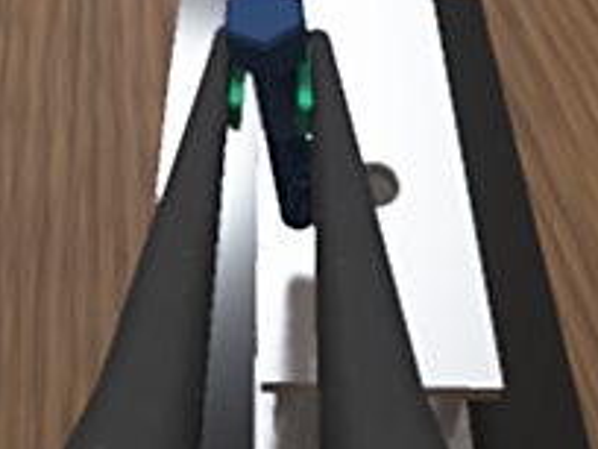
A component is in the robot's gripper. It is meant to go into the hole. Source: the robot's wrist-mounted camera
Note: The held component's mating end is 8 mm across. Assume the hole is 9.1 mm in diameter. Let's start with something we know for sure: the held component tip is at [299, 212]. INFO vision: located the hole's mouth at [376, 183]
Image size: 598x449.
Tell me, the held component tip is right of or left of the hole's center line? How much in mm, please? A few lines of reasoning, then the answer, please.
Tip at [299, 212], hole at [376, 183]
Gap along the axis ≈ 11.0 mm
Pushed straight in, it lands at [297, 245]
Its miss has a component of 71.3 px left
Scale that way ≈ 5.21 px/mm
Offset = 71.3 / 5.21 = 13.7 mm
=> Left, 13.7 mm

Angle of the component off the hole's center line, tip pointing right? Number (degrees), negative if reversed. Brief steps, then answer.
Tip at [299, 212]
50 mm back along its center line: [264, 16]
If it were straight, that would be at [316, 25]
The difference has a component of 52.5 px left
At about 6.49 px/mm, that's 52.5 / 6.49 = 8.1 mm
Its tail end leans asin(8.1 / 50) = 9° that way, so its tip points right
=> 9

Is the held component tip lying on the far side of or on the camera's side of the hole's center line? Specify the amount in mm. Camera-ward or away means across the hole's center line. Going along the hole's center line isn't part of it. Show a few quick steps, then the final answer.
Tip at [299, 212], hole at [376, 183]
Gap along the axis ≈ 11.0 mm
Pushed straight in, it lands at [297, 245]
Its miss has a component of 76.7 px towards the camera
Scale that way ≈ 4.91 px/mm
Offset = 76.7 / 4.91 = 15.6 mm
=> Camera's side, 15.6 mm

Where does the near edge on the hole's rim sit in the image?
[374, 204]

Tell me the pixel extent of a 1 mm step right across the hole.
5.1

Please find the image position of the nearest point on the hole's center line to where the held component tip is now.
[381, 150]

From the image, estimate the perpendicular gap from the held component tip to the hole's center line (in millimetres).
20.8 mm
